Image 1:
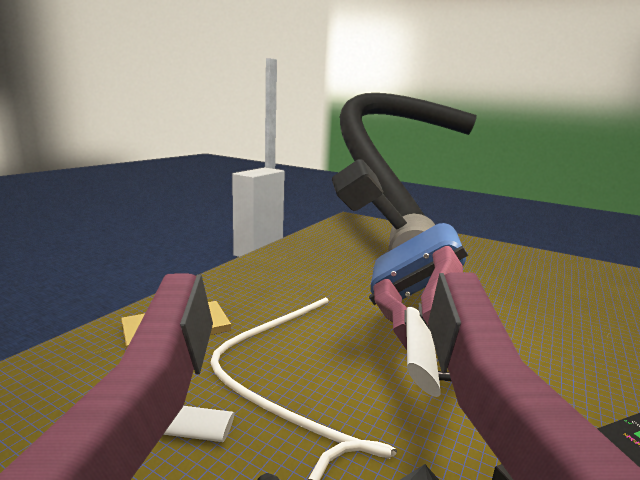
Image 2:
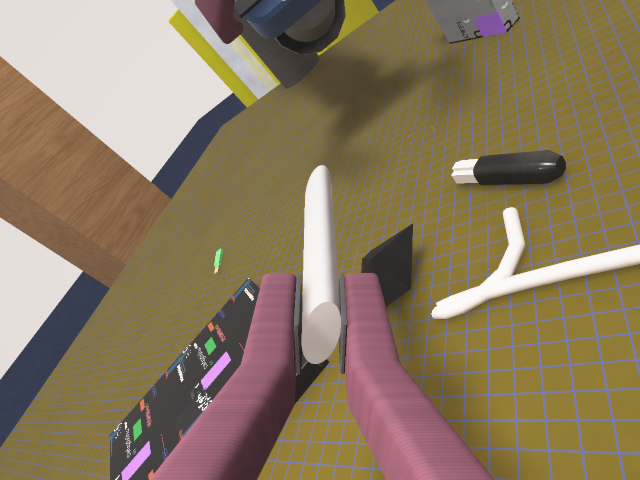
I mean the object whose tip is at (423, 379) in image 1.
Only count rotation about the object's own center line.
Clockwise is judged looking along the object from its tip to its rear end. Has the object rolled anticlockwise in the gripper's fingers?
yes
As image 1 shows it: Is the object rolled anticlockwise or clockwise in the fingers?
anticlockwise
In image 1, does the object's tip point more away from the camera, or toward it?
toward
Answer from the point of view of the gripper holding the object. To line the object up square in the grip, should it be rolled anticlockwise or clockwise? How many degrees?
anticlockwise, 8°
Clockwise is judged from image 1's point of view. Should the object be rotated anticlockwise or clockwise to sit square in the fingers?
clockwise
